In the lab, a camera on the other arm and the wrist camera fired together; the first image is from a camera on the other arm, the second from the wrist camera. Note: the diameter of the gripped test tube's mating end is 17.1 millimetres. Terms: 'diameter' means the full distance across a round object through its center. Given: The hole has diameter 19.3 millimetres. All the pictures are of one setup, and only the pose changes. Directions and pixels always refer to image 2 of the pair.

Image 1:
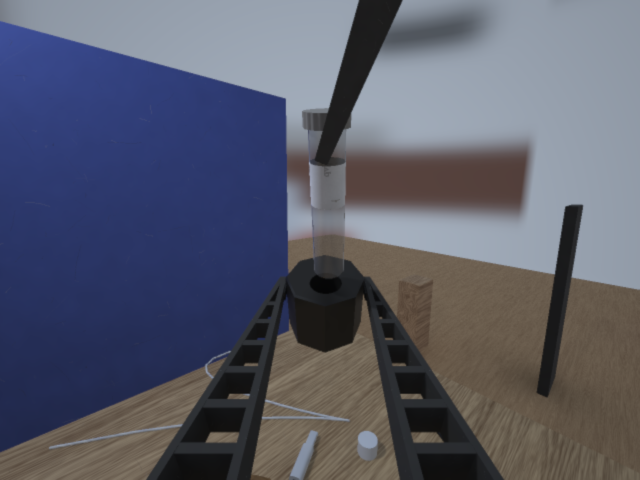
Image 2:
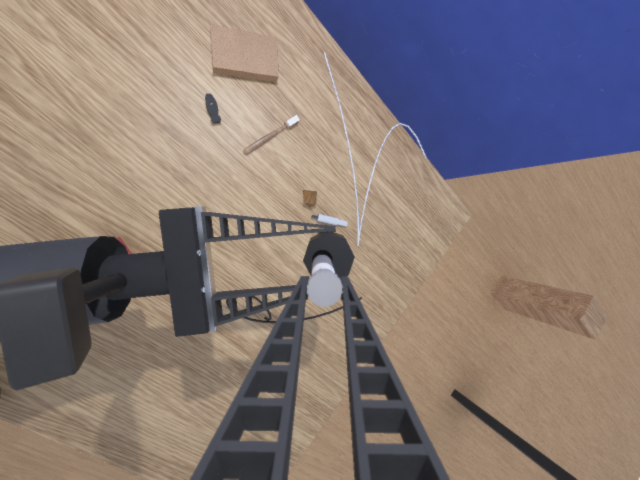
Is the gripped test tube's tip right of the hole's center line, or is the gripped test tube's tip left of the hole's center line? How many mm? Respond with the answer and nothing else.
Left, 0.2 mm
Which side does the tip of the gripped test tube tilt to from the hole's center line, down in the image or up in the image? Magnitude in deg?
Down, 1 degree
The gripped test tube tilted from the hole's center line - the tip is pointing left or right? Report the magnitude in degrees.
Left, 1 degree
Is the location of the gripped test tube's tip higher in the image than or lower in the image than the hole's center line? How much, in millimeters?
Lower, 2.0 mm
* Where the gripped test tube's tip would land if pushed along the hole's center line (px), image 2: (322, 262)
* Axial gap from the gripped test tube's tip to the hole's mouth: 9.7 mm

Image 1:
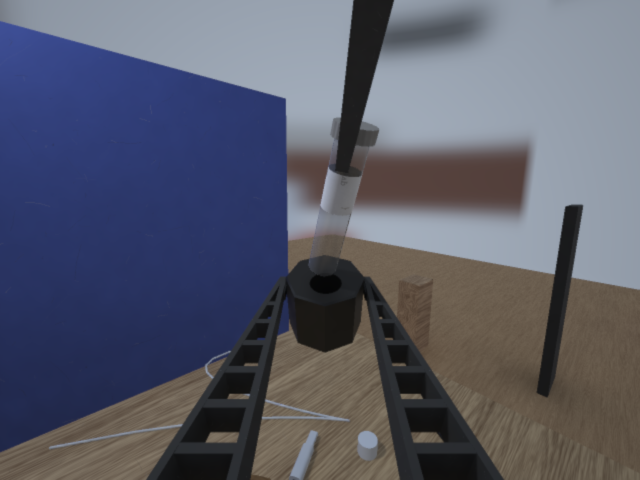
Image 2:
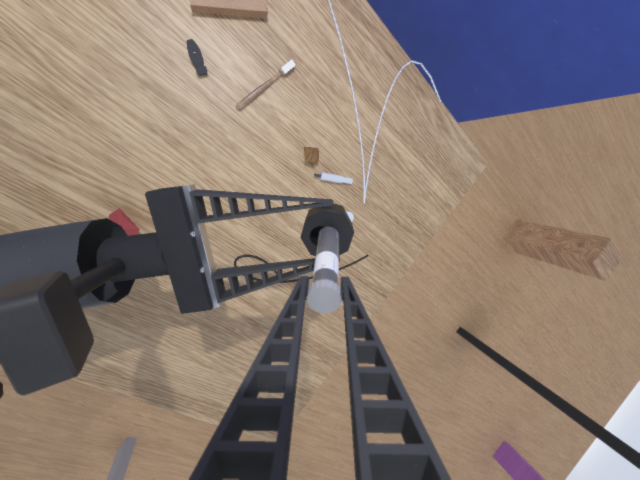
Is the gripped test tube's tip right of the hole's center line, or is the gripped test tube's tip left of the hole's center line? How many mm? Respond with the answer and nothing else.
Right, 7.3 mm
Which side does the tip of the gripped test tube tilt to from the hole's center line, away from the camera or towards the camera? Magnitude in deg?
Towards, 11 degrees
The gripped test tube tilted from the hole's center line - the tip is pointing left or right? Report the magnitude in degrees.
0 degrees
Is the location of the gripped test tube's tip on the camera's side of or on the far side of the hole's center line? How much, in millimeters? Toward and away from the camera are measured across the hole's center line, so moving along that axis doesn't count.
Camera's side, 3.7 mm
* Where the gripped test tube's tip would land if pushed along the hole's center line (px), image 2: (328, 233)
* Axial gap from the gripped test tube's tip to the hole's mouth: 5.4 mm

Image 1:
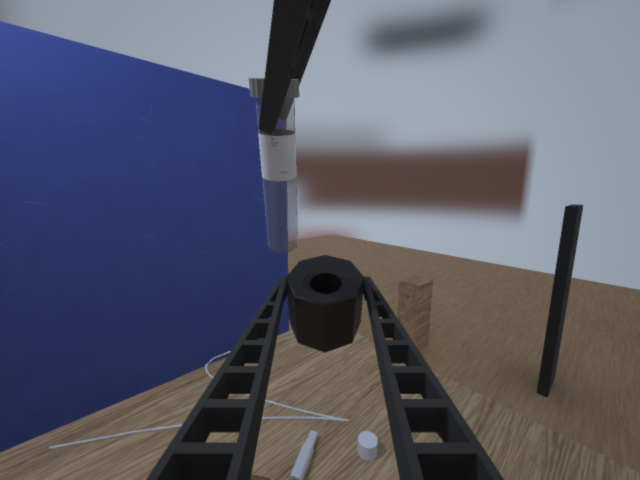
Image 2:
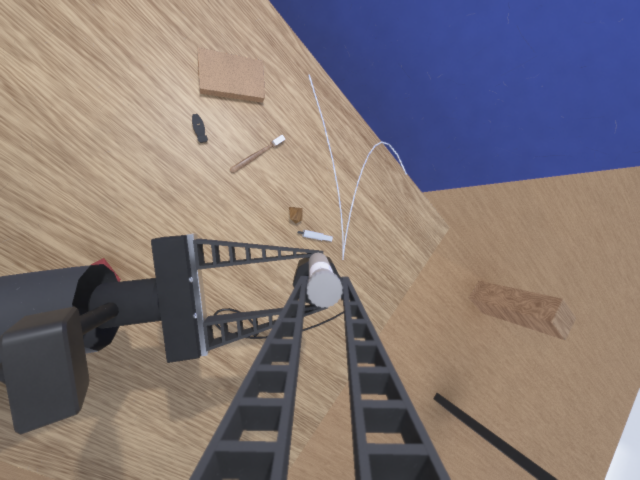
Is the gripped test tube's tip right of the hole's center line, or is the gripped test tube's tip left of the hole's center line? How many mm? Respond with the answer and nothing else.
Right, 6.0 mm
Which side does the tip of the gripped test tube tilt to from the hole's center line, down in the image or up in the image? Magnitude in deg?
Up, 2 degrees
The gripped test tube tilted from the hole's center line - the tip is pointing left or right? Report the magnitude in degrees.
0 degrees
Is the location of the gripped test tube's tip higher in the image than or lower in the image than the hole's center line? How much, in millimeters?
Higher, 25.3 mm
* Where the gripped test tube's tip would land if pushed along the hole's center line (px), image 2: (317, 258)
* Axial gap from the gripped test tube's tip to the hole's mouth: 21.5 mm

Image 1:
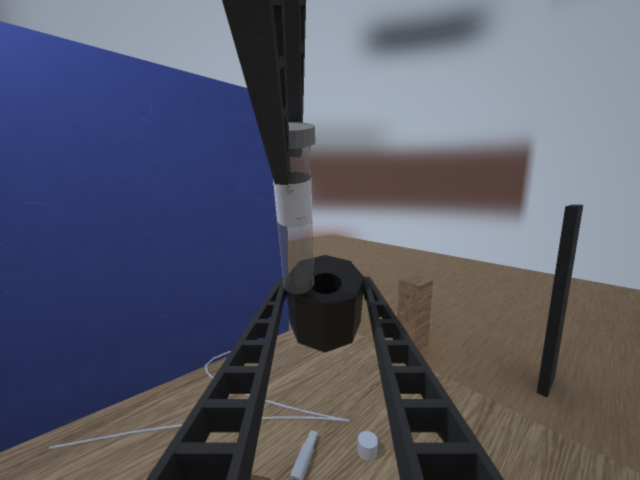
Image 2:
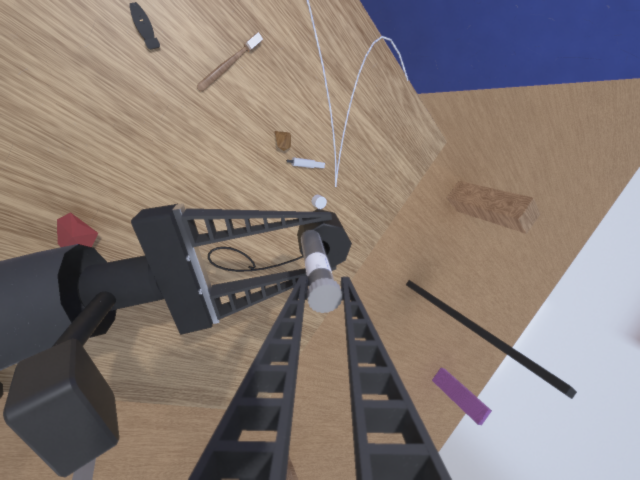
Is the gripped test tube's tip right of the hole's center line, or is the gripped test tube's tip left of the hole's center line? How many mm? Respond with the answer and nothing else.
Left, 5.3 mm
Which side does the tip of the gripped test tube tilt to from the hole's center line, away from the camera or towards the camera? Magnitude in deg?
0 degrees
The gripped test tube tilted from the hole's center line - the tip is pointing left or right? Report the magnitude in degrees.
0 degrees
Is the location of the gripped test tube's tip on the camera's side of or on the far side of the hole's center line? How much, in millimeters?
Camera's side, 16.0 mm
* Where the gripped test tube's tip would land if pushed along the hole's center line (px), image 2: (309, 236)
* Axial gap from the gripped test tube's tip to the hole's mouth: 4.5 mm

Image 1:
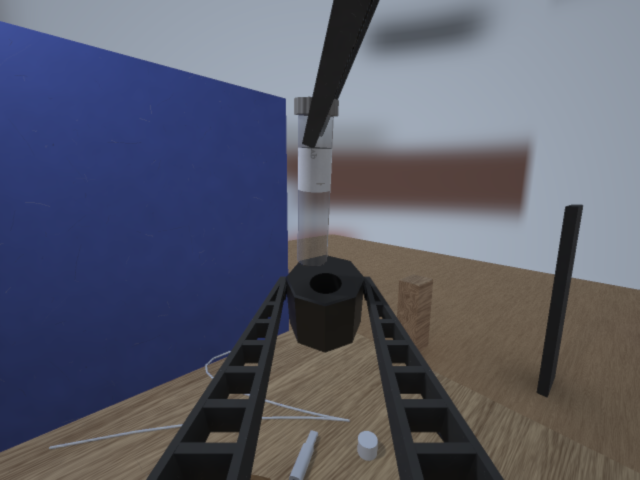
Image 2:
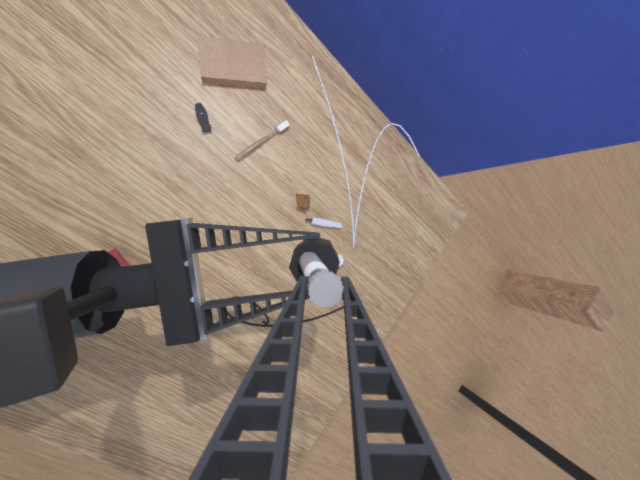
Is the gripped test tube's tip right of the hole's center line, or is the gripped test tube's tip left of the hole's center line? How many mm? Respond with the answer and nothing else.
Right, 1.9 mm
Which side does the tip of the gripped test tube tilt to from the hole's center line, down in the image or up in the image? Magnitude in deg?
Up, 1 degree
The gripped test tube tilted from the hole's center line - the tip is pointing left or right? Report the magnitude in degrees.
Left, 10 degrees
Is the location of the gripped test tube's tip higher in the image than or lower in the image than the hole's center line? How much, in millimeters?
Higher, 8.1 mm
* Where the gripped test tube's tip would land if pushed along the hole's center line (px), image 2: (309, 258)
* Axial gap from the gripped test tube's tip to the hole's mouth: 14.0 mm

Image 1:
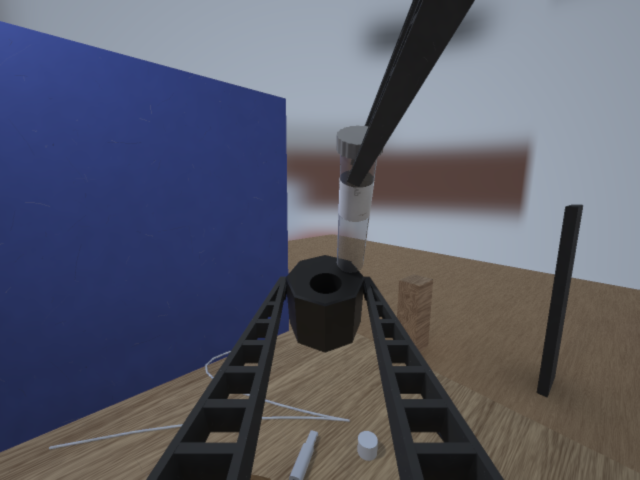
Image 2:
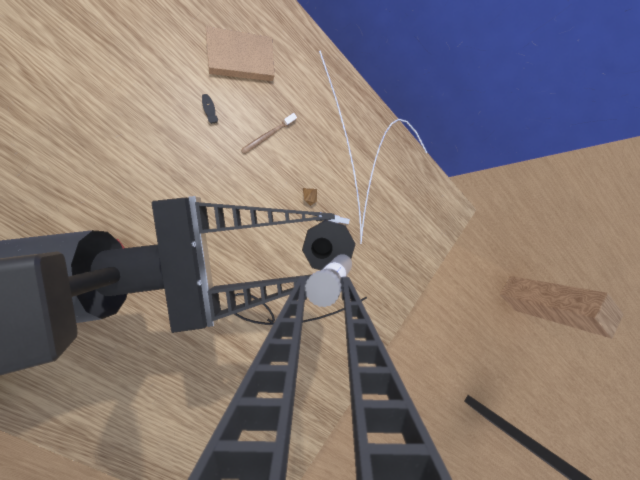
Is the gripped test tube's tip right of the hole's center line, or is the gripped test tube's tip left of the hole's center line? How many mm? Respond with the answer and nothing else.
Right, 18.7 mm
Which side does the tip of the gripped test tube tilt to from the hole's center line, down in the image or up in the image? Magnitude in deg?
Up, 1 degree
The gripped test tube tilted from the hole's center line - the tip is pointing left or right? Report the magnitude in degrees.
Right, 12 degrees
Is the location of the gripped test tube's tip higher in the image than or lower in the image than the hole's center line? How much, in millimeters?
Lower, 13.7 mm
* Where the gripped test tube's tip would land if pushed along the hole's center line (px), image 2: (342, 263)
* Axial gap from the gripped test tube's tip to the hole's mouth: 1.7 mm
